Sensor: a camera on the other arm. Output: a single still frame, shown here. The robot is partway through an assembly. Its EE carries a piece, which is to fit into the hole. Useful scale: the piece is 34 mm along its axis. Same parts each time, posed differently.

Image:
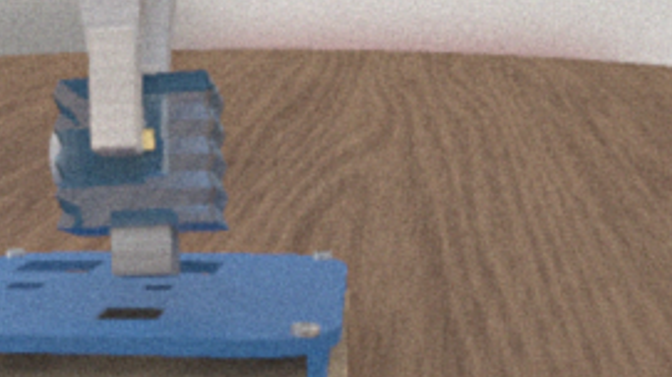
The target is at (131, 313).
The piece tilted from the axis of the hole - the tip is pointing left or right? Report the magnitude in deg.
0°

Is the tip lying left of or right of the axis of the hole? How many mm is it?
right, 3 mm

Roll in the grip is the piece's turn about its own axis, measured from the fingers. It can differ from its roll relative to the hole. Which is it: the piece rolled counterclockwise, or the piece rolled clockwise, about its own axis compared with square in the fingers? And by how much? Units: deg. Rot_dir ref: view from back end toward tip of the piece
0°

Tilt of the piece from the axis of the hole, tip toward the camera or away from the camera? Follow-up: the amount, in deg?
toward, 12°
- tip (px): (146, 276)
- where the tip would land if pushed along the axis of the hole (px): (147, 309)

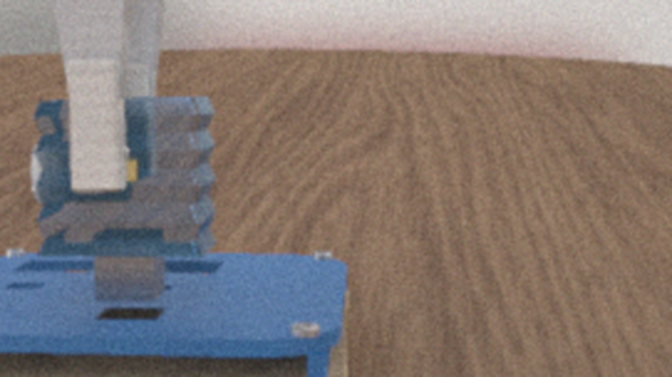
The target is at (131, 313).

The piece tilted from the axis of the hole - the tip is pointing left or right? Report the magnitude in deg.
0°

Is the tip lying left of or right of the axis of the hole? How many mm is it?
0 mm

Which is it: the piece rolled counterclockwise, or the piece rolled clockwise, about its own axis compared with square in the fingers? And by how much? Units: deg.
0°

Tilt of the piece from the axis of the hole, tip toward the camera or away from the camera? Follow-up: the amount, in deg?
0°
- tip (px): (130, 296)
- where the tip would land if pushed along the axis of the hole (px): (131, 313)

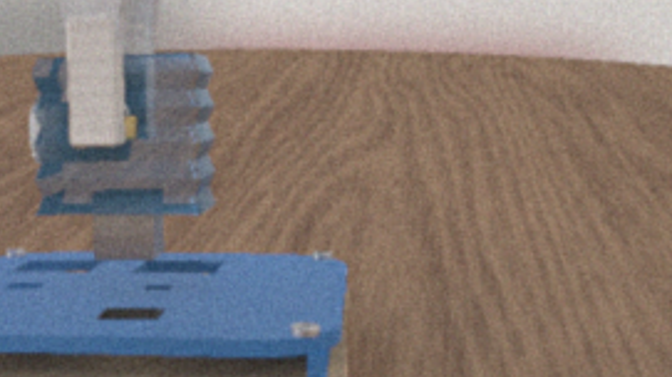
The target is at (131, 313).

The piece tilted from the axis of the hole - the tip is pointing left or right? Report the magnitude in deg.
0°

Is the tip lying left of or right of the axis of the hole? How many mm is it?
0 mm

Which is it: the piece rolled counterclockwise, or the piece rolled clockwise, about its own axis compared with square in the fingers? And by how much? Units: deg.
0°

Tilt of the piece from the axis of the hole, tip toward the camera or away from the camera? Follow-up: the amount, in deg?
0°
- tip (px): (129, 256)
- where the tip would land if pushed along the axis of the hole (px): (131, 313)

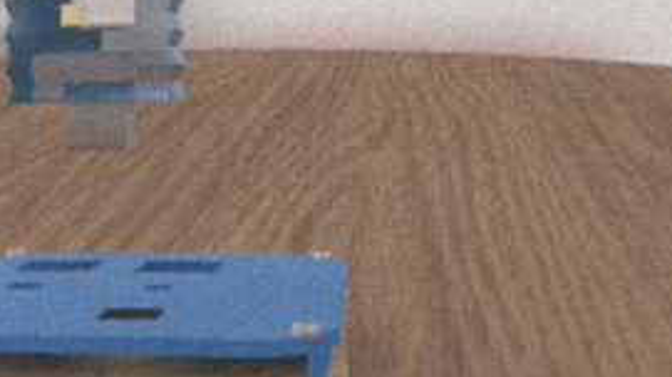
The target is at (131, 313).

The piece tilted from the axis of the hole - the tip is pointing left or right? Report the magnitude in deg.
0°

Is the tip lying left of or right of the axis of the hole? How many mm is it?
left, 4 mm

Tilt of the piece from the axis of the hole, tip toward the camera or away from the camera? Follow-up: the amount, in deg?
away, 1°
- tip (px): (101, 148)
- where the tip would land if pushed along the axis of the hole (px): (105, 313)

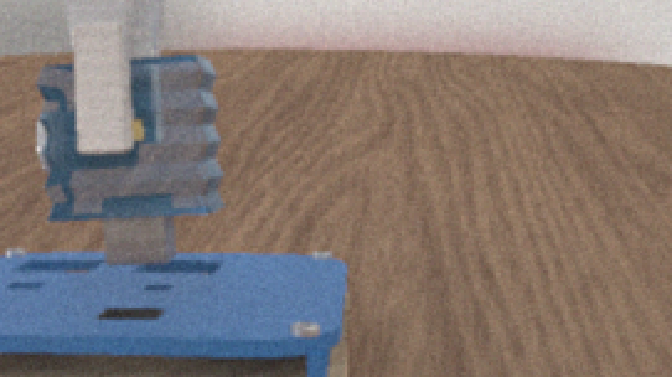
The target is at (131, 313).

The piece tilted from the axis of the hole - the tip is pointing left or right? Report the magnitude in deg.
right, 3°

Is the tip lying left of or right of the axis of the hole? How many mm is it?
right, 2 mm

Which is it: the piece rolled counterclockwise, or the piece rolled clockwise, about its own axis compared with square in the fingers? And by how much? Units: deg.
0°

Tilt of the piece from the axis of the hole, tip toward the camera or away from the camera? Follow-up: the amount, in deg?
toward, 3°
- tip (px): (141, 261)
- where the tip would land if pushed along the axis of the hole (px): (142, 313)

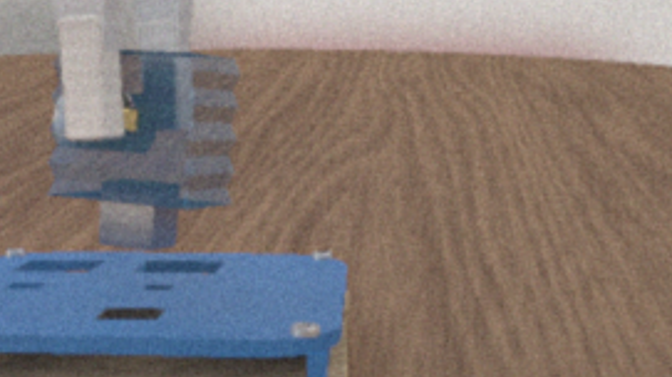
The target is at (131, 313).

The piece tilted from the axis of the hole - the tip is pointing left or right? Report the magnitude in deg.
left, 5°

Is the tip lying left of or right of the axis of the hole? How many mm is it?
right, 1 mm

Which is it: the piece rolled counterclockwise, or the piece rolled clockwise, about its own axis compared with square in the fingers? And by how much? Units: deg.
0°

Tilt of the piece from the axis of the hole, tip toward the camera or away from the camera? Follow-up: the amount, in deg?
0°
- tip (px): (137, 245)
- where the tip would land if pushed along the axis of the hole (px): (139, 305)

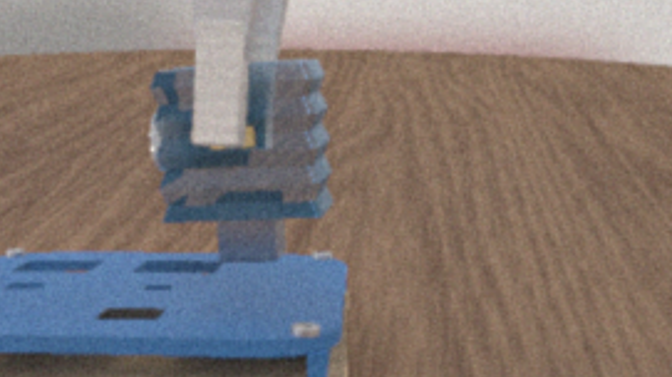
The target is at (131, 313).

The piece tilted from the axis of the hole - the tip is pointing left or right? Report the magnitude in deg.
right, 4°

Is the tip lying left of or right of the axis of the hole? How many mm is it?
right, 21 mm

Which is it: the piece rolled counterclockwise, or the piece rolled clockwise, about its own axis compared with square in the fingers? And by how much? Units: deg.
0°

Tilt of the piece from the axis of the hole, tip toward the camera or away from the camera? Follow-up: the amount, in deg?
away, 3°
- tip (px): (253, 257)
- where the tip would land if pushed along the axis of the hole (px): (253, 304)

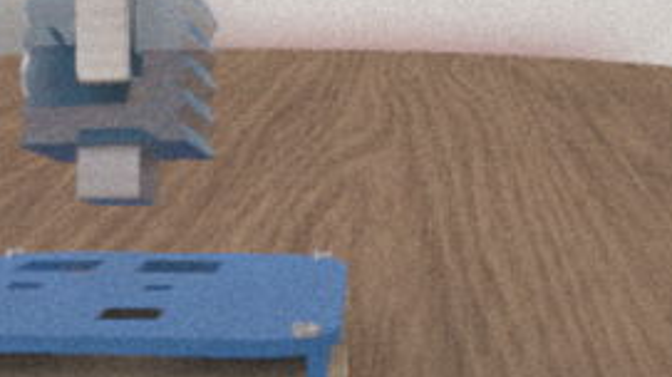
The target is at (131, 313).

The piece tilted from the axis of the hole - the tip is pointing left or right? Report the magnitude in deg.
left, 3°

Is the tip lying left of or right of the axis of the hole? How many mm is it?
left, 2 mm

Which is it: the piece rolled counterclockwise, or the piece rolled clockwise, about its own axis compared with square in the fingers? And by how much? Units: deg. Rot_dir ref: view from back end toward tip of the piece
clockwise, 15°

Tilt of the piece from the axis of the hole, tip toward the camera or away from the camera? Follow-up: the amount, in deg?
toward, 12°
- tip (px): (117, 202)
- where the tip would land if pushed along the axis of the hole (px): (120, 325)
